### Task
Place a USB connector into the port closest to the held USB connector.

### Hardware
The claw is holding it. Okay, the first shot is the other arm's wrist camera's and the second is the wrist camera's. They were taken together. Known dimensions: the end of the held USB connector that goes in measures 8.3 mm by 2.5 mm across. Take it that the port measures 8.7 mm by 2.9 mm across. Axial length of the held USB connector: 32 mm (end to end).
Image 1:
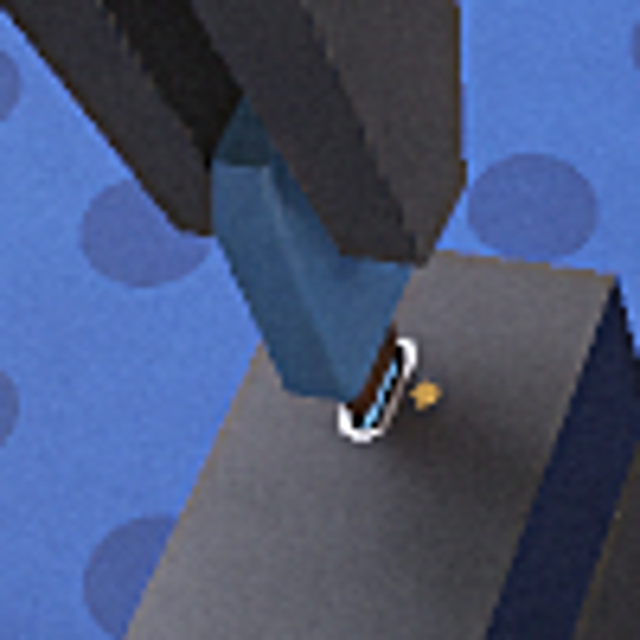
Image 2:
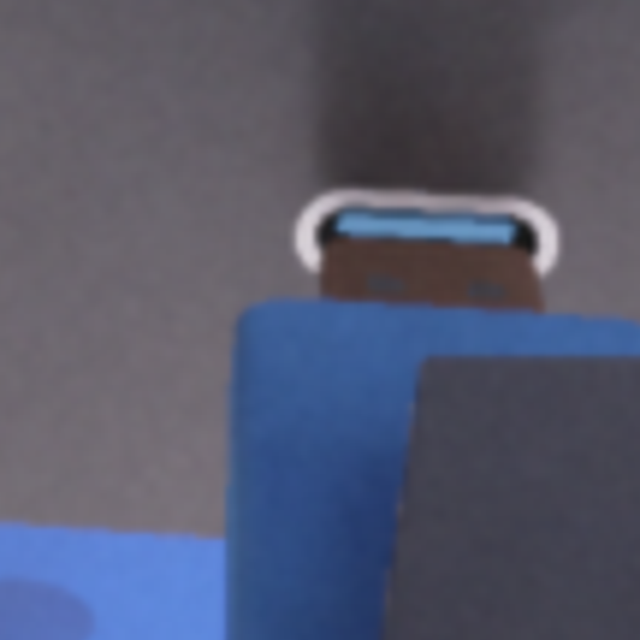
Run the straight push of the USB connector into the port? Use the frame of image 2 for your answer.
Yes. It's lined up and straight, so slide it straight in.
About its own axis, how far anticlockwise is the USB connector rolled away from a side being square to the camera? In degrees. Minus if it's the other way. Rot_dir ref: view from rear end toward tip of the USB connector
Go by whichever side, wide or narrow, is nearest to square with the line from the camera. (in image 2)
-11.9
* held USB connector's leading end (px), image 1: [373, 376]
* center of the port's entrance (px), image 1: [378, 387]
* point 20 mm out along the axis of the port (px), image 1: [314, 232]
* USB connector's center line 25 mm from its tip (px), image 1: [292, 176]
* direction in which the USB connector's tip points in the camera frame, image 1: [0.21, 0.61, 0.76]
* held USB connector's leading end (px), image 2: [426, 265]
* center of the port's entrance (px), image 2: [426, 240]
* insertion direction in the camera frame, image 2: [0.11, -0.53, 0.84]
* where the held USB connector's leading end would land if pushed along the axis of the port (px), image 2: [423, 240]
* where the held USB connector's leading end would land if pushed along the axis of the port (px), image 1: [378, 388]
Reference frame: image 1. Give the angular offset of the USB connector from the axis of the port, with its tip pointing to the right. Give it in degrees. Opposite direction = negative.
-0.3
